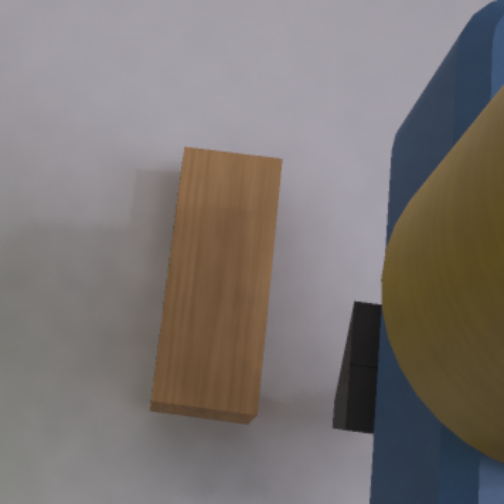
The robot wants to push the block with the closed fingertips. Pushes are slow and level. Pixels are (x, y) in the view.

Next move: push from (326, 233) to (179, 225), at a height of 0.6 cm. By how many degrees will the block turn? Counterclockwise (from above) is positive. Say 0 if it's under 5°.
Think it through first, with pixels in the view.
In the view, it goes mostly left.
The center of mass is at (216, 284). Projected to the push's height, it's at (215, 288).
The push's line passes above the center of mass.
Pushing left, above the center of mass, turns it counterclockwise.
Answer: 44
